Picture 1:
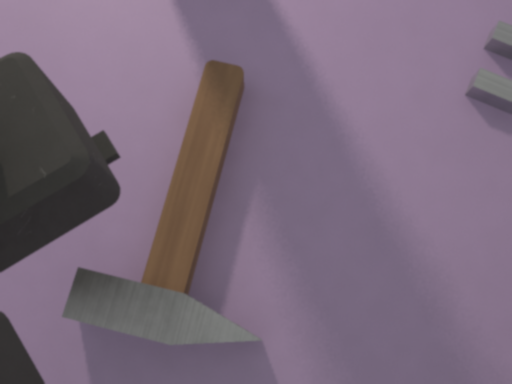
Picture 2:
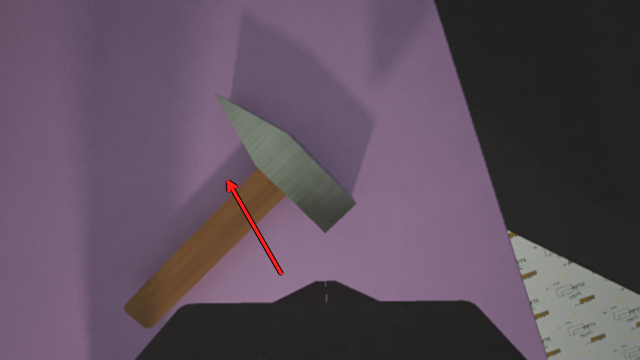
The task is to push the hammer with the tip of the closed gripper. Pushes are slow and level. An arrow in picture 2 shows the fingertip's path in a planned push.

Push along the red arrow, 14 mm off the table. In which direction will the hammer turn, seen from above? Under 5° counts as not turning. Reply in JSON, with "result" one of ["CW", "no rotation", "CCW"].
{"result": "CW"}
